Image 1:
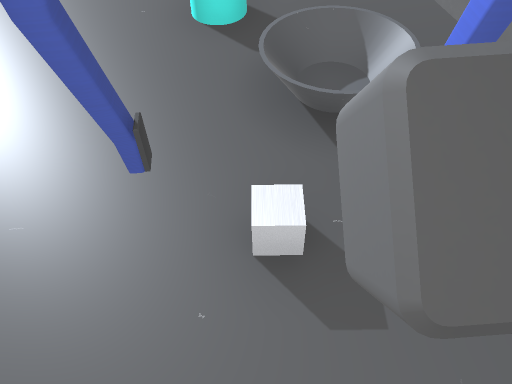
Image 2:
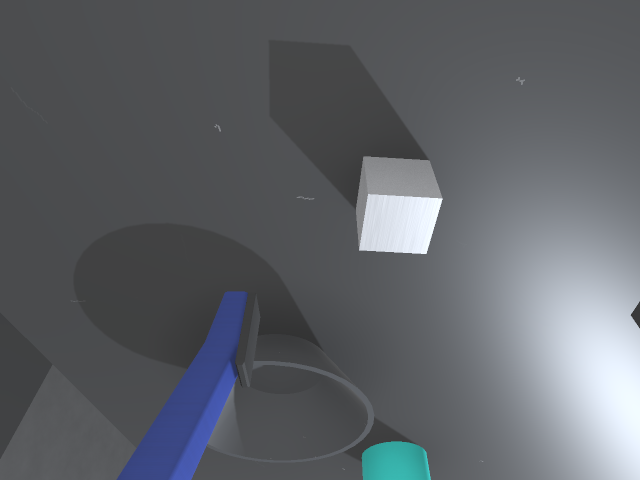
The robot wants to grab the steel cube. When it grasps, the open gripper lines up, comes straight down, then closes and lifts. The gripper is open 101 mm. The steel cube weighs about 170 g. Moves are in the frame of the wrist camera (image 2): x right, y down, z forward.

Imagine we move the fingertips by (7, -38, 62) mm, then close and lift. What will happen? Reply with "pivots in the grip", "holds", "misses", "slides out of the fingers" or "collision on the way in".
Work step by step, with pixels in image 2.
Open fingertips: (295, 190) and (544, 186)
Their height above the table: 13 mm
Way in: clear.
The fingers overlap it by 15 mm from their tips.
Width at the pads: 29 mm
Once gripped, the pads press on it about 5° from head-on.
Weight: about 170 g
Center of mass: (394, 204), 7 mm horizontally from the middle of where it's gripped
The pads can hold that.
Answer: holds
